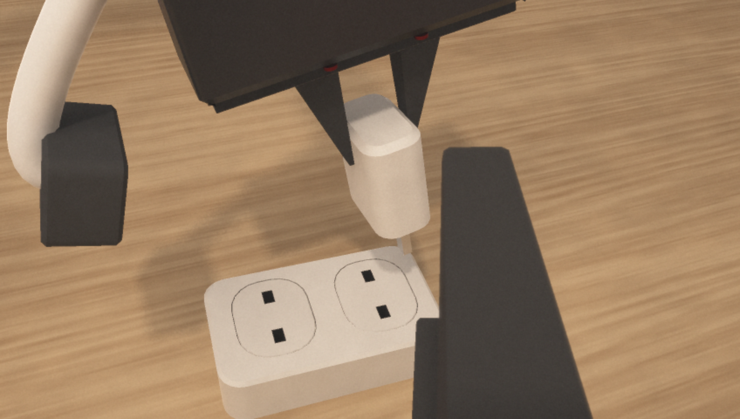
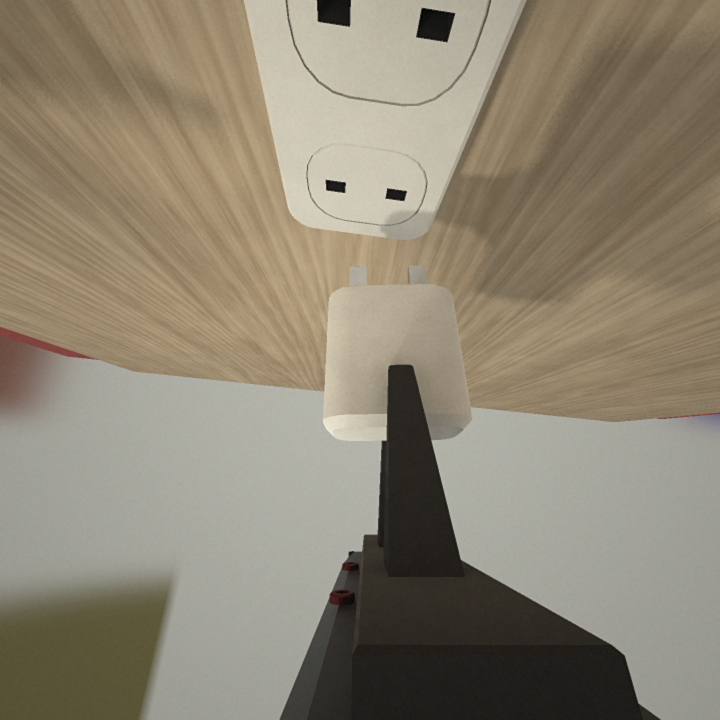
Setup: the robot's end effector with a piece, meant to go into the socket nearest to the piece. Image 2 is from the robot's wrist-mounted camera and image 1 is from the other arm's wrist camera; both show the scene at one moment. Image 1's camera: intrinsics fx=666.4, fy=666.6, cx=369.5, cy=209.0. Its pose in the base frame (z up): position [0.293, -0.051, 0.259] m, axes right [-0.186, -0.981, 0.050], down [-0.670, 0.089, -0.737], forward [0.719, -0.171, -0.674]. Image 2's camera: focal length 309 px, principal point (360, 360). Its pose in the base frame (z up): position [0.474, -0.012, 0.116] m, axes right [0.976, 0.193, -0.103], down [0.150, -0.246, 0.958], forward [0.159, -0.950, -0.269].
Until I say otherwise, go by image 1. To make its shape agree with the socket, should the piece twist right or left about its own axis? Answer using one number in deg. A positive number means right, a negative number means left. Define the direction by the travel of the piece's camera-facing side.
-5
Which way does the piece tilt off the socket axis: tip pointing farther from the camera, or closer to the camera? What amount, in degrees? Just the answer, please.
closer, 1°
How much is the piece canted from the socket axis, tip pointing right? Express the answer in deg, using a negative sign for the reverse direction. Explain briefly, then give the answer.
Tip at (394, 235)
50 mm back along its center line: (379, 144)
If it were straight, that would be at (403, 146)
The difference has a component of 24.9 px left
At about 2.51 px/mm, that's 24.9 / 2.51 = 9.9 mm
Its rear end leans asin(9.9 / 50) = 11° that way, so its tip points right
=> +11
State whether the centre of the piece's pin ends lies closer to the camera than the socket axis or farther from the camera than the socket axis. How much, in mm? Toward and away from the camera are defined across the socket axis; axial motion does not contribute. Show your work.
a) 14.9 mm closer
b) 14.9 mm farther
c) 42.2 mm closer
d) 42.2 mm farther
Image 1: tip at (394, 235), socket at (375, 293)
Image 2: tip at (387, 268), socket at (365, 190)
Let g be the gap along the axis, d the offset away from image 1's camera, and s the offset to the right in image 1
s ≈ 6.0 mm
In image 1 it looks 26.4 mm out along the axis: 0.65 g + 0.76 d - 0.01 s = 26.4
In image 2 it looks 11.4 mm across the axis (right is positive): 0.92 d - 0.38 s = 11.4
Solving: g = 23.3 mm, d = 14.9 mm
=> b
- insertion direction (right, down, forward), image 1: [-0.05, 0.74, 0.67]
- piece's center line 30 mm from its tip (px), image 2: (390, 337)
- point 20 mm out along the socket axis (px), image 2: (360, 237)
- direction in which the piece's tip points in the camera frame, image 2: [0.00, -0.90, 0.43]
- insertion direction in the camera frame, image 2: [0.10, -0.96, 0.27]
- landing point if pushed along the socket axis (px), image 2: (391, 217)
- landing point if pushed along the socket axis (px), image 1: (390, 270)
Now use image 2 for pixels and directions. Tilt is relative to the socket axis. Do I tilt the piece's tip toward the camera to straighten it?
Yes.
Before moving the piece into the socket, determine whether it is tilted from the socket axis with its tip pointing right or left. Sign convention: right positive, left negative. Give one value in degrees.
-6
